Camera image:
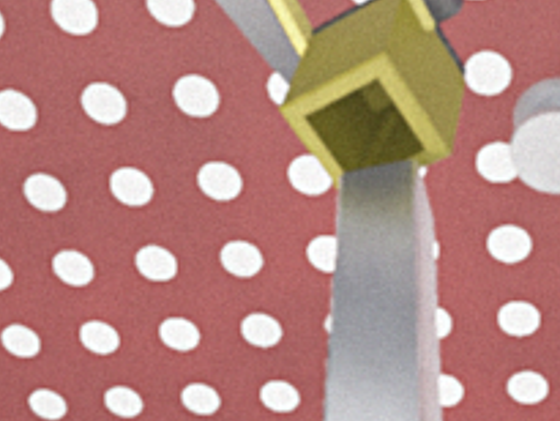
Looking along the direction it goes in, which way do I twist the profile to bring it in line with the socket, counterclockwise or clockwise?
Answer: Twist it 19° counterclockwise.

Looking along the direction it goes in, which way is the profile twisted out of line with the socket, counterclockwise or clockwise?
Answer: It's twisted 19° clockwise out of line.

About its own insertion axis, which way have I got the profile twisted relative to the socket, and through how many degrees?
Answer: Clockwise, through 19 degrees.

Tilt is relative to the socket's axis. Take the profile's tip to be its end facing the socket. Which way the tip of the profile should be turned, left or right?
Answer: It should be turned to the right.

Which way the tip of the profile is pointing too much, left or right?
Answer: It points too much to the left.

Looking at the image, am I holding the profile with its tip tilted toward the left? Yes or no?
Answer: Yes

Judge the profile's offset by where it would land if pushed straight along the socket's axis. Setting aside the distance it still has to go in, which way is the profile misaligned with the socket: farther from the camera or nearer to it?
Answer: Farther

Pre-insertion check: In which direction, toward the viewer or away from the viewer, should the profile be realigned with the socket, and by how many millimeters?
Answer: Toward the viewer, 6.4 mm

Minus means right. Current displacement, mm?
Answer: -4.9 mm

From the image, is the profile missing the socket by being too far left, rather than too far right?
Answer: No

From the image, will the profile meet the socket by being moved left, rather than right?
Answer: Yes
